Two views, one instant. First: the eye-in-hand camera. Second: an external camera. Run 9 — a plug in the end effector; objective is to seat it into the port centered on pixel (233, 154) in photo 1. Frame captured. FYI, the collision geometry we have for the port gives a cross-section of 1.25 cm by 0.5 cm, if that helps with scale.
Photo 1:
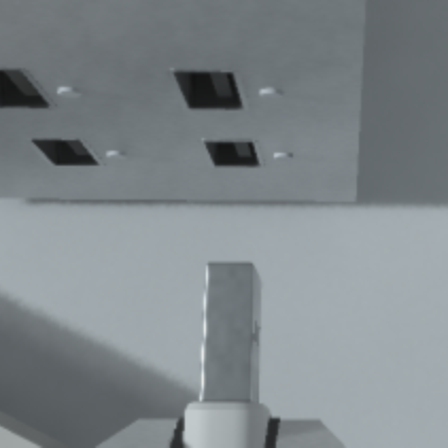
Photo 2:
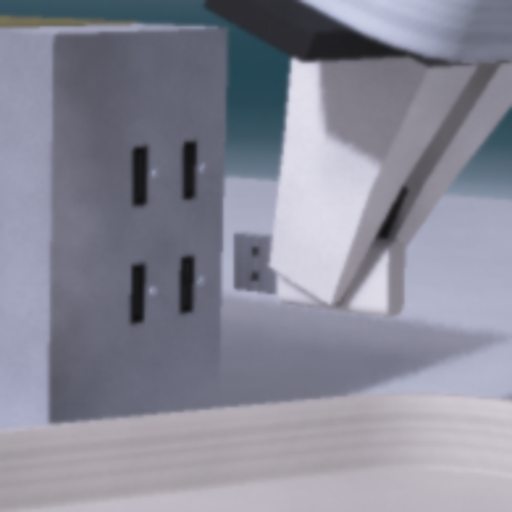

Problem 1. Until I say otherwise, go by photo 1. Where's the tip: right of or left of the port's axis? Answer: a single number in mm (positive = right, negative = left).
+0.7

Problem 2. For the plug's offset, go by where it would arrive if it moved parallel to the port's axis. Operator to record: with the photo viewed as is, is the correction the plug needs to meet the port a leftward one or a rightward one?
Leftward

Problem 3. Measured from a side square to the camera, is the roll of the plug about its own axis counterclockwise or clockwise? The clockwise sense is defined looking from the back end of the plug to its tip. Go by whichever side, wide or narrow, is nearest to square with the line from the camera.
counterclockwise

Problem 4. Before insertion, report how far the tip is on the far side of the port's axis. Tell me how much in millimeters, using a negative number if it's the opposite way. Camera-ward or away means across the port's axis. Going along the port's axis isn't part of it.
-6.7

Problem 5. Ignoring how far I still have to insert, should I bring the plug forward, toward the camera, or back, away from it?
I should bring it back.
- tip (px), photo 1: (234, 271)
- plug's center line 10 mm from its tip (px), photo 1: (231, 382)
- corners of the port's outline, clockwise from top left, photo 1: (203, 140), (253, 140), (260, 166), (214, 166)
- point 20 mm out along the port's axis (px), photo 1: (224, 357)
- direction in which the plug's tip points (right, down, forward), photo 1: [0.00, -0.92, 0.39]
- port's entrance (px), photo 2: (186, 284)
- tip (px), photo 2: (238, 260)
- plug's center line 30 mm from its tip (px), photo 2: (360, 274)
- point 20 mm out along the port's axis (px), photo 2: (263, 295)
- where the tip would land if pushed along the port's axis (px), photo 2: (190, 253)
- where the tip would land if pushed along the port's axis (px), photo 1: (240, 139)
